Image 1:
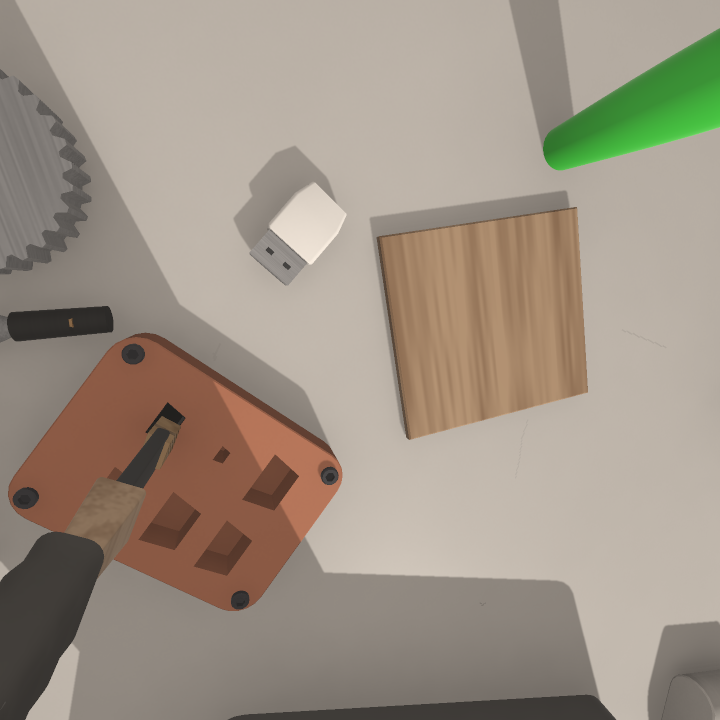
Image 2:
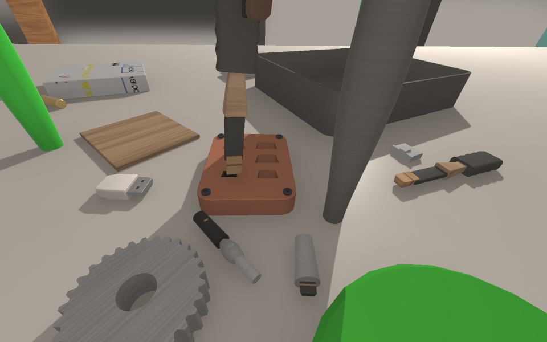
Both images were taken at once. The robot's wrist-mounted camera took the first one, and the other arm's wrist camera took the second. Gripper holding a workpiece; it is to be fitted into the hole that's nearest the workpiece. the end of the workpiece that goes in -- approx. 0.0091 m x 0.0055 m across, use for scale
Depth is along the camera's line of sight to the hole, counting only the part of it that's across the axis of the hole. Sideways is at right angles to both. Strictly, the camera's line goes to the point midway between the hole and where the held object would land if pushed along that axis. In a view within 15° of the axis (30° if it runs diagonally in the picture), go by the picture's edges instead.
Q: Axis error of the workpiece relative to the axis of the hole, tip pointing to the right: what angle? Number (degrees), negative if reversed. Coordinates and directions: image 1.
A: 4
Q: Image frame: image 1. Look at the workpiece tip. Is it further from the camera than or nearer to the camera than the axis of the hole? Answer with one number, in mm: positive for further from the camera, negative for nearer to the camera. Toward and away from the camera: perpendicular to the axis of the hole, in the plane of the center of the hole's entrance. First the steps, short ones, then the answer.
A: Image 1: tip at (167,433), hole at (166,423)
Image 2: tip at (233,171), hole at (229,173)
Let g be the gap along the axis, d the offset away from image 1's camera, and s the offset to the right in image 1
s ≈ 1.2 mm
In image 1 it looks 2.3 mm out along the axis: 0.31 g + 0.95 d - 0.01 s = 2.3
In image 2 it looks 1.3 mm out along the axis: 0.79 g + 0.61 s = 1.3
Solving: g = 0.7 mm, d = 2.2 mm
Answer: 2.2
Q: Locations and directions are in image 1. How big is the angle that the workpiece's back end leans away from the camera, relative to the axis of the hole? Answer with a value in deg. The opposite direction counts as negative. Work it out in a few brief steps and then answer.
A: If it were straight, the workpiece would be seen about 19° from end-on
It's seen about 24° from end-on
Its back end leans 24 - 19 = 5° further from the camera, so its tip points nearer to the camera
Answer: 5
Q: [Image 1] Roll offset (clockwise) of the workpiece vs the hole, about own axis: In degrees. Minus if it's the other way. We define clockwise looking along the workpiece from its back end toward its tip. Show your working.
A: Across its tip, its midline runs from (158,430) to (176,436)
Matched to the hole, that would run from (159,428) to (175,438)
So it's rolled about 15° anticlockwise
Answer: -15
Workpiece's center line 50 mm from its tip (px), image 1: (88,545)
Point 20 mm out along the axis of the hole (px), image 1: (153,449)
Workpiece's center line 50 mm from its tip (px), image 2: (235,92)
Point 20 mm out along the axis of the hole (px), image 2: (226,145)
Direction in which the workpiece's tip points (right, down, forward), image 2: [-0.14, 0.76, 0.63]
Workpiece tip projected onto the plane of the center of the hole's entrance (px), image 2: (233,172)
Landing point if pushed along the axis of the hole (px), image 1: (167,432)
